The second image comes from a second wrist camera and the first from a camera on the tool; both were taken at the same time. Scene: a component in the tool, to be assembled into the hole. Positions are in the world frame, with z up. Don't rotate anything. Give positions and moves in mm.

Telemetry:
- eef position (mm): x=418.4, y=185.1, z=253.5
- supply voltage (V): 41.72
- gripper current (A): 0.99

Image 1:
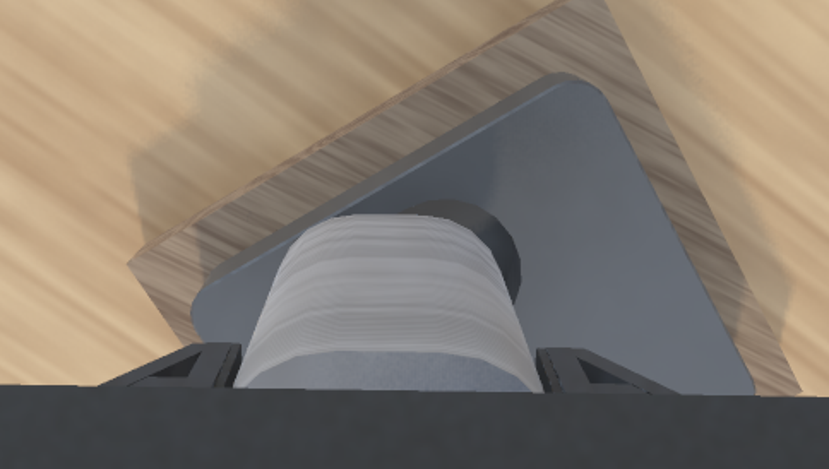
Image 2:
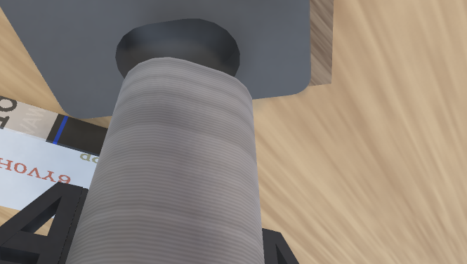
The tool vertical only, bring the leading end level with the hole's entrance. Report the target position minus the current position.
x=0.0, y=0.0, z=-11.7

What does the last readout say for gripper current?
0.99 A
